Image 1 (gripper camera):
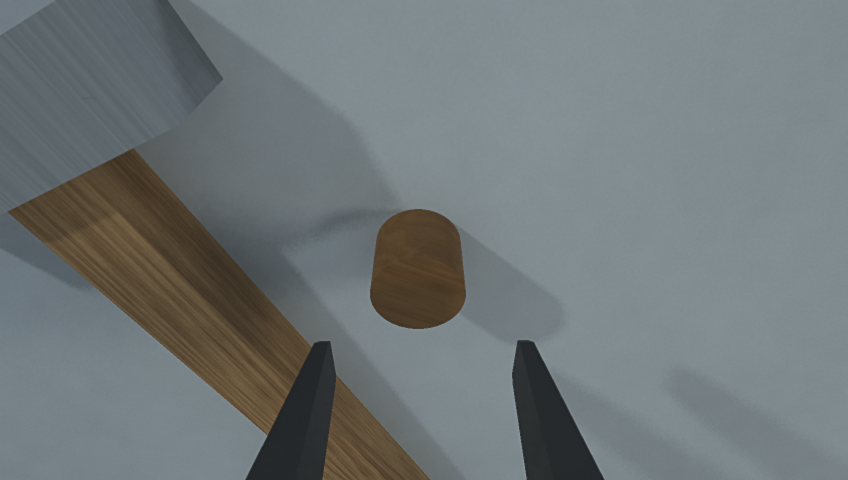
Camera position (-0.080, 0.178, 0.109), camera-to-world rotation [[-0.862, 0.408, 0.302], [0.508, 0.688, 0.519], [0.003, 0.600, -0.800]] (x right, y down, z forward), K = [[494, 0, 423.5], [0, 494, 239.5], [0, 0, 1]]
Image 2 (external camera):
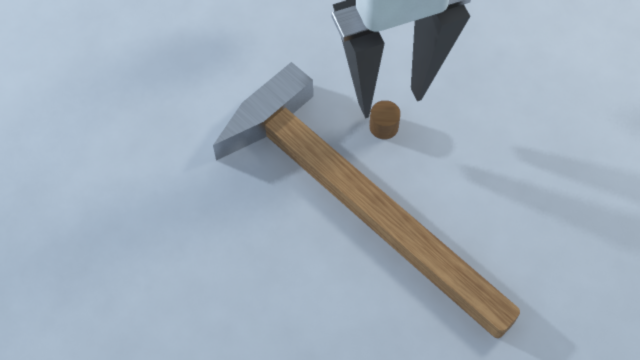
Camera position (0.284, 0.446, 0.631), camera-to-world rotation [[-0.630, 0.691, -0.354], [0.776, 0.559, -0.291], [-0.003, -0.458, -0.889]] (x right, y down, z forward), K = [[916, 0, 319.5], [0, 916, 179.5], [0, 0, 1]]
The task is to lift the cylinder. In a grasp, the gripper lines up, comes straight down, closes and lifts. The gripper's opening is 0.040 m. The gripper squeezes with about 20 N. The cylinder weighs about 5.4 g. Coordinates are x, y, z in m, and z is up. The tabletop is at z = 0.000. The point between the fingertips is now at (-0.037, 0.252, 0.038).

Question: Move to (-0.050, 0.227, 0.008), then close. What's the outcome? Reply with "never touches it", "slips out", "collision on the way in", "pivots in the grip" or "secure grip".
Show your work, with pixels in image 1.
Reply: Open fingertips: (332, 178) and (503, 177)
Their height above the table: 0.008 m
Way in: clear.
Between the pads: nothing. They close 0.007 m to the side of it.
Answer: never touches it

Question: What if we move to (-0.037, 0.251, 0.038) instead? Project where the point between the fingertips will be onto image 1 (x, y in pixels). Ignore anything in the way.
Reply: (422, 355)

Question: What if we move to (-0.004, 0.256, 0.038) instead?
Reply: (317, 412)

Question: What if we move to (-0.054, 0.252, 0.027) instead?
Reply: (488, 295)
